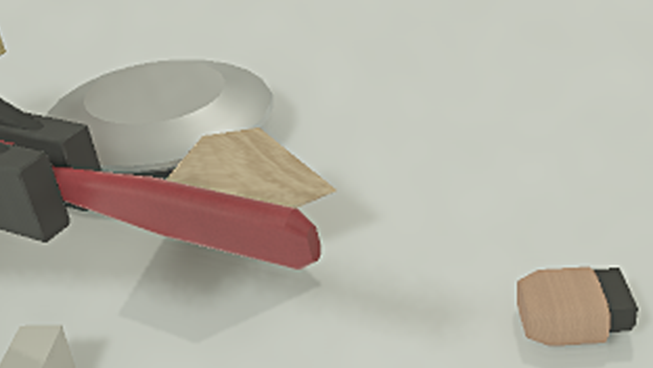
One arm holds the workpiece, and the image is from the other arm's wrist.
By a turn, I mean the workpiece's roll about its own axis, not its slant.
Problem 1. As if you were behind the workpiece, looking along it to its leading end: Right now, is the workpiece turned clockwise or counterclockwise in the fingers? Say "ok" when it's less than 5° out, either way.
clockwise
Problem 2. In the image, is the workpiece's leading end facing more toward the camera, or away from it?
toward
